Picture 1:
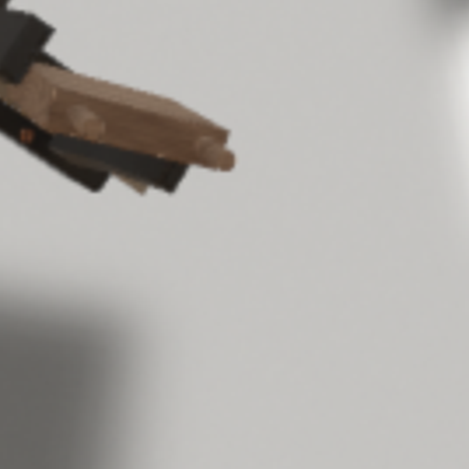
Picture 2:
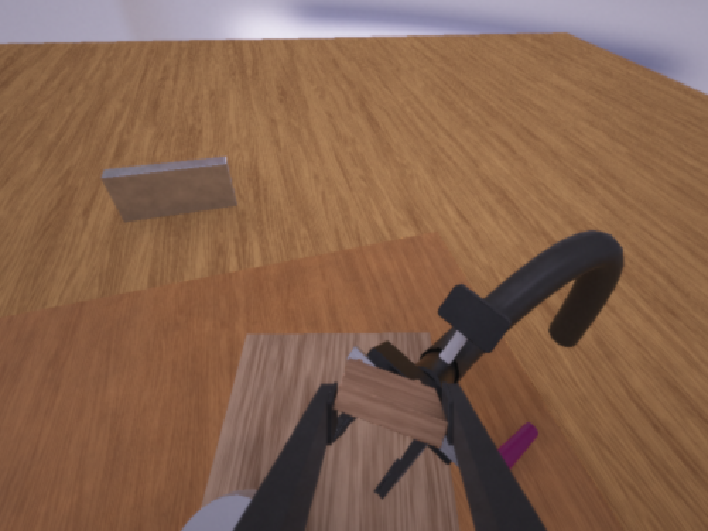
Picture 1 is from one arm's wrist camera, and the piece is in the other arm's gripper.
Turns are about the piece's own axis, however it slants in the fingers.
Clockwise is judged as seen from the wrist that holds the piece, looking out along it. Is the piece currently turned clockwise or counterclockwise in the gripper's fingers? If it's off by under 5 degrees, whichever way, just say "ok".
clockwise
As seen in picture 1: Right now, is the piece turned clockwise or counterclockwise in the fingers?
counterclockwise
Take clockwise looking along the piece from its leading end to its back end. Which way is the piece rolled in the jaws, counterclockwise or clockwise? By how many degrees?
20 degrees counterclockwise
